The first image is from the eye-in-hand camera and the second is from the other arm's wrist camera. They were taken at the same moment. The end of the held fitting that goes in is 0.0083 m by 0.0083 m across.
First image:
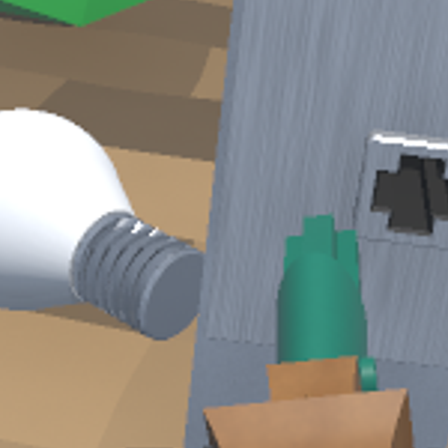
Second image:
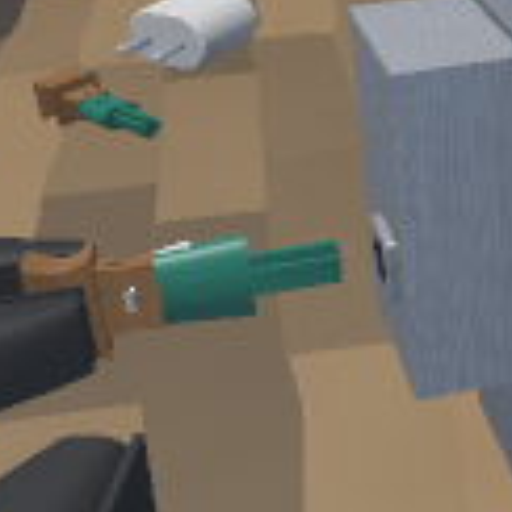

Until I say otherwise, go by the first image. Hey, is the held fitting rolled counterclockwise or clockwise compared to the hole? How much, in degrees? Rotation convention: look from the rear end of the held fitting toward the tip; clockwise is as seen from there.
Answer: counterclockwise, 15 degrees
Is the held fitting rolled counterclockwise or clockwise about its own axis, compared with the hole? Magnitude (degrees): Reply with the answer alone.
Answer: counterclockwise, 15 degrees
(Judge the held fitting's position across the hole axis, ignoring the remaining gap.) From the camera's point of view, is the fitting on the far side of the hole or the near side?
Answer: The far side
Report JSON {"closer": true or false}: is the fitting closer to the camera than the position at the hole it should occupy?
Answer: {"closer": false}
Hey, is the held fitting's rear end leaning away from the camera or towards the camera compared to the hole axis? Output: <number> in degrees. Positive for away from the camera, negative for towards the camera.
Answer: -1
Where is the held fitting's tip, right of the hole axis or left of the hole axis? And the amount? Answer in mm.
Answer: left, 11.4 mm
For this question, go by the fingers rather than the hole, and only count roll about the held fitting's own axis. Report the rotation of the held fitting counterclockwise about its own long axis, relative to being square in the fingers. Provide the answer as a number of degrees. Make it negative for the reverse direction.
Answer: 8
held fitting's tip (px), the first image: x=322, y=245
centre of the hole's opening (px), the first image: x=416, y=196
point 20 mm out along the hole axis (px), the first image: x=426, y=277
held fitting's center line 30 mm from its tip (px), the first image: x=321, y=386
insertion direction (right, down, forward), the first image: [0.04, -0.48, 0.88]
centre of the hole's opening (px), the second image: x=379, y=260
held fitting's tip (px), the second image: x=339, y=260
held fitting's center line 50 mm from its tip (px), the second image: x=90, y=301
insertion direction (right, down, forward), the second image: [0.97, -0.17, 0.17]
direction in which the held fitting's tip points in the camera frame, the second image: [0.97, -0.17, 0.17]
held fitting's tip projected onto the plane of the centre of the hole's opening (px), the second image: x=370, y=254
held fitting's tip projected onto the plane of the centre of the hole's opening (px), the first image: x=323, y=220
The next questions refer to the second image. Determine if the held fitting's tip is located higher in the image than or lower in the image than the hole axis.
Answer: higher
